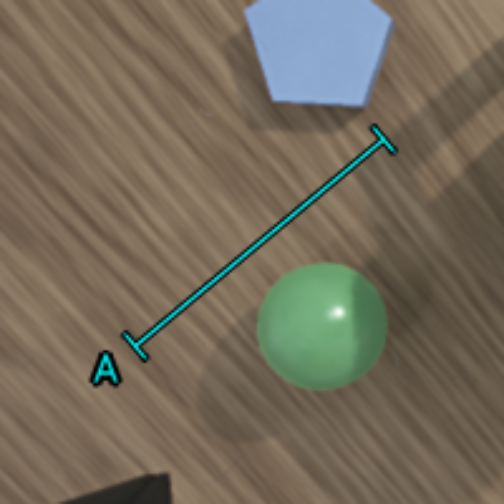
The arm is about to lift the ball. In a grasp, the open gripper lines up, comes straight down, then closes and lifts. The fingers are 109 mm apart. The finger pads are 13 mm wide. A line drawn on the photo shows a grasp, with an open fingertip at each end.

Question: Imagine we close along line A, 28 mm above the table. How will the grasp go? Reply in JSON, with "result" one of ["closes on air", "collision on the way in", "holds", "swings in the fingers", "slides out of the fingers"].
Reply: {"result": "closes on air"}
